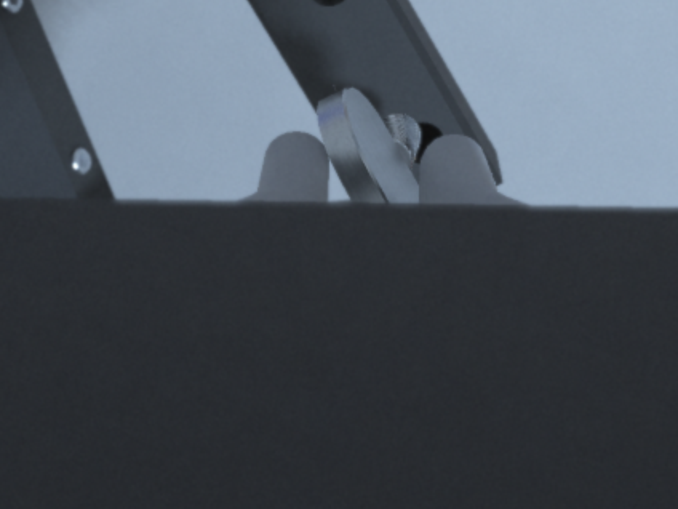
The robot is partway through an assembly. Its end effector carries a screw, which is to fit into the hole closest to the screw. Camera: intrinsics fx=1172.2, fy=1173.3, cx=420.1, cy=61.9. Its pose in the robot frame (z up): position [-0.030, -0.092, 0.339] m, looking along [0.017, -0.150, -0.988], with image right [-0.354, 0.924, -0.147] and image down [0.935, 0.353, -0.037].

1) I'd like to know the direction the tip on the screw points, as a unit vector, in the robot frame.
[-0.22, -0.14, -0.96]
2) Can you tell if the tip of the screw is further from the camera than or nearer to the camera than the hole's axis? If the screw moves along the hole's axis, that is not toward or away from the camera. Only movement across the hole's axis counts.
Nearer
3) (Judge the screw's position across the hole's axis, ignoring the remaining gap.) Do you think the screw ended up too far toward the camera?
Yes
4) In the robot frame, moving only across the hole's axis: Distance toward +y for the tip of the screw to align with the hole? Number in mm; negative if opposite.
4
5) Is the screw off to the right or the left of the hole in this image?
The left
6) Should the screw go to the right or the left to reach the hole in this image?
The right
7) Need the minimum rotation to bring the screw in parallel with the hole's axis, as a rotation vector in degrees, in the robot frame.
[-5, -1, 1]
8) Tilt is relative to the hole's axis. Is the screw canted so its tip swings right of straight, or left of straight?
Right
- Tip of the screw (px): (399, 133)
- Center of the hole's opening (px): (422, 143)
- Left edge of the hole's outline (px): (400, 142)
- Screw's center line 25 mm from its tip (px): (376, 196)
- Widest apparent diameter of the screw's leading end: 43 px
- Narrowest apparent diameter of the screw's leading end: 41 px
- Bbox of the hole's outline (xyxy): [400, 122, 444, 164]
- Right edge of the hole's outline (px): (444, 143)
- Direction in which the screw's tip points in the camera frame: [0.09, -0.22, 0.97]
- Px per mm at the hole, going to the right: 7.1
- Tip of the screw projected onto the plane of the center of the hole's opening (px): (400, 117)
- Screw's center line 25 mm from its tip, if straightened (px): (395, 197)
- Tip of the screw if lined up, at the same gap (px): (422, 160)
